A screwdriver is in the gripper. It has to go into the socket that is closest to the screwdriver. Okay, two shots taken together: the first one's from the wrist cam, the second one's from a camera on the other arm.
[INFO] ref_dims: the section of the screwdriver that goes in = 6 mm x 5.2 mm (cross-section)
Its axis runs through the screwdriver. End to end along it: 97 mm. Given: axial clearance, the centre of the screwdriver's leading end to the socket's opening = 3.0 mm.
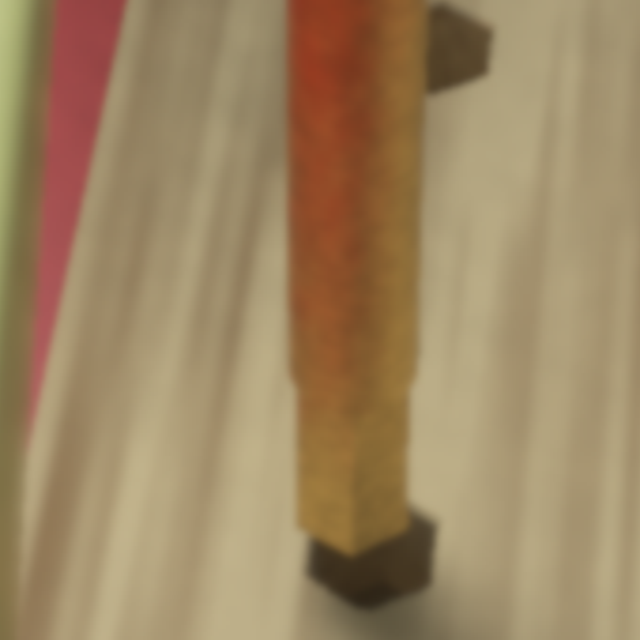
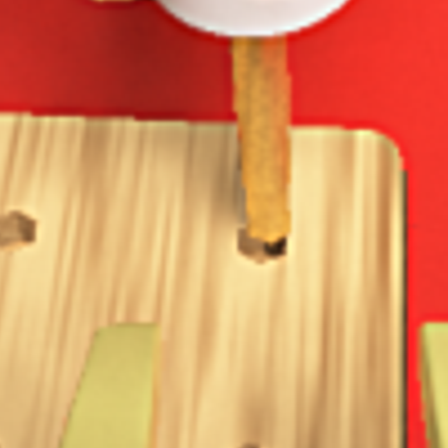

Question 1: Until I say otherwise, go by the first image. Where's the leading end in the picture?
(351, 507)

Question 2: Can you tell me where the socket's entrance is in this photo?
(372, 548)

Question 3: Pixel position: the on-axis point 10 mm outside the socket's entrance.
(365, 410)

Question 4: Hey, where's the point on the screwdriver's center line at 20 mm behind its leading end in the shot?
(354, 209)

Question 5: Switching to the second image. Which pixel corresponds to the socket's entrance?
(262, 240)

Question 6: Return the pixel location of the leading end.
(269, 225)

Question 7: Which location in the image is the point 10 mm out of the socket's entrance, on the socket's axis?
(262, 191)

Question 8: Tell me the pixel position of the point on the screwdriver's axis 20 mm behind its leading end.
(263, 122)

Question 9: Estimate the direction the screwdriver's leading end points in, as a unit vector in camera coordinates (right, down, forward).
[0.03, 0.59, 0.81]

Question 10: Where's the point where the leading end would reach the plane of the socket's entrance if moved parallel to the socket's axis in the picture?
(269, 240)

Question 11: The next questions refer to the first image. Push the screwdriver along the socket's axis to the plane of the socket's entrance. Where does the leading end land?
(353, 548)

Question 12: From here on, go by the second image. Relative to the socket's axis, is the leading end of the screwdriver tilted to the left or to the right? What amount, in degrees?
2° right

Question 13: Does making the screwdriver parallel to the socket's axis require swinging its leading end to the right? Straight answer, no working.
No

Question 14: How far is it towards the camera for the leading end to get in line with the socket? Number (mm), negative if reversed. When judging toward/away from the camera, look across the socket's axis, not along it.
0

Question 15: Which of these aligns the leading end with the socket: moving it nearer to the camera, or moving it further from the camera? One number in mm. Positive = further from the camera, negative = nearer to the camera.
0

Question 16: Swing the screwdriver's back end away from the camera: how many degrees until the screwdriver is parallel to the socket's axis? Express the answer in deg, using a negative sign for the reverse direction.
1

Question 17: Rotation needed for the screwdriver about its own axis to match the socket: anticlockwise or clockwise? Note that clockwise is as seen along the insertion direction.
Clockwise

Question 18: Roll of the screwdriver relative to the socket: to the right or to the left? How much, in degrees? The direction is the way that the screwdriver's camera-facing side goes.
7° right
